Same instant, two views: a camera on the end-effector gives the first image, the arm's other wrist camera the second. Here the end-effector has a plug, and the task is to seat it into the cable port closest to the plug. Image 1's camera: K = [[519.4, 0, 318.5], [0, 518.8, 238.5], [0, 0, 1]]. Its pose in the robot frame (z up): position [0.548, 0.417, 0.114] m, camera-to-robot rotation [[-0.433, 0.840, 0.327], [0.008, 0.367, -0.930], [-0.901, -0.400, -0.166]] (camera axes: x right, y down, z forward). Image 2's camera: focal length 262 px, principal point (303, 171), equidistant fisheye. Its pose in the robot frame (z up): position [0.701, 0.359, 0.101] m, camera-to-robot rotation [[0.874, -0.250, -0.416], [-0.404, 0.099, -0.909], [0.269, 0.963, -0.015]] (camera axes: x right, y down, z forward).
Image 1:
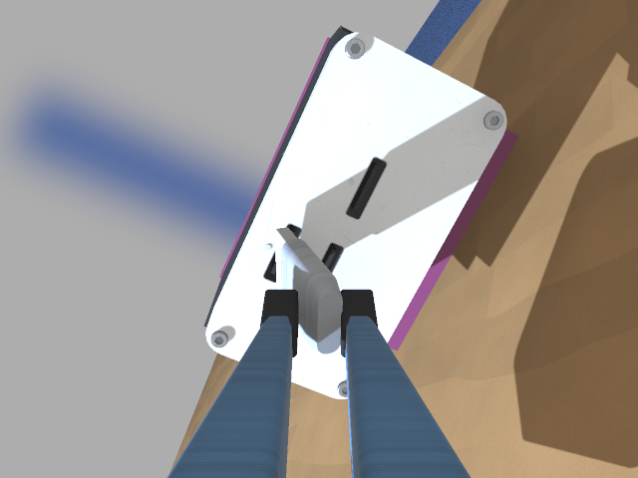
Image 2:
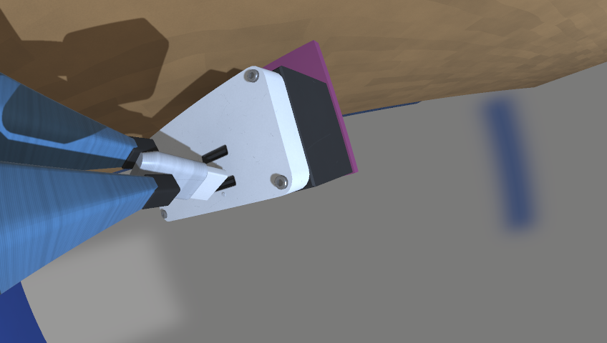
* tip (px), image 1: (282, 256)
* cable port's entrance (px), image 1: (282, 253)
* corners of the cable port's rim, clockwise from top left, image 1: (288, 223), (302, 229), (276, 282), (263, 277)
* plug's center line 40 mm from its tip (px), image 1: (327, 320)
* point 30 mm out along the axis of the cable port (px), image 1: (280, 287)
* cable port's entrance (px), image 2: (221, 184)
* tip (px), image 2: (215, 185)
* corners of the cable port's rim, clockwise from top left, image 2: (208, 184), (233, 175), (236, 185), (210, 192)
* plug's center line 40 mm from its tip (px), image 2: (139, 171)
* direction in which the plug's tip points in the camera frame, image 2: [0.57, 0.18, 0.80]
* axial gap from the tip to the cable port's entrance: 3.7 mm
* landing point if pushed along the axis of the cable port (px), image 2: (221, 184)
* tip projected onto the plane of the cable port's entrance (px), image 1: (282, 253)

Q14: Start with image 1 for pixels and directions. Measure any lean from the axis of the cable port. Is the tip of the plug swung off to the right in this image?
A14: No.

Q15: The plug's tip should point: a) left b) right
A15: b

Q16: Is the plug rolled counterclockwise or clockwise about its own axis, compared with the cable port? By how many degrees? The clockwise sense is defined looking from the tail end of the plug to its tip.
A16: counterclockwise, 25°

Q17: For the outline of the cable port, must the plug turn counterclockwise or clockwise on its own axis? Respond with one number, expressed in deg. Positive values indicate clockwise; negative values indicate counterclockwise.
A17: 25

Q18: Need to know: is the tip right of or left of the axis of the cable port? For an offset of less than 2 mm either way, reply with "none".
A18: none

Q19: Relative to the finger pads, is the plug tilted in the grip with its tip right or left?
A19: left

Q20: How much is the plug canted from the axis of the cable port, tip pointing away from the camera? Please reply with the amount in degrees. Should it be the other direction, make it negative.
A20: -6

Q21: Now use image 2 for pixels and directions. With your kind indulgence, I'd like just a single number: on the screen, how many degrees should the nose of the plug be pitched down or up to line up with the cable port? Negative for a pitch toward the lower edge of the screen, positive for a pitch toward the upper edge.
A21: +18°

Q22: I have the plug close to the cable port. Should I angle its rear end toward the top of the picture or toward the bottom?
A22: Bottom
